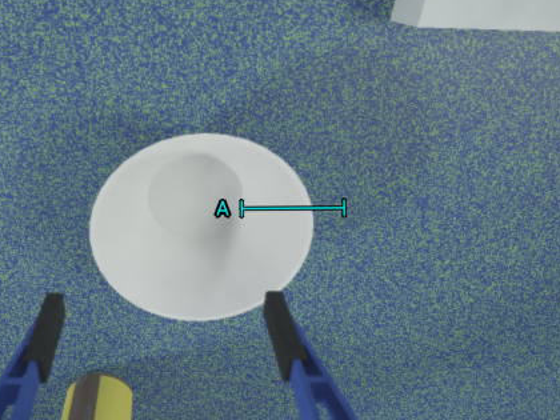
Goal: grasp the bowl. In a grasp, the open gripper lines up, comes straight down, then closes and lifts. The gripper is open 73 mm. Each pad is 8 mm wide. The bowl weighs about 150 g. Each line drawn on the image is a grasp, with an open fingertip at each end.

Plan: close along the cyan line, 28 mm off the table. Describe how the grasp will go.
It swings in the fingers, since they grip too far from its center of mass.
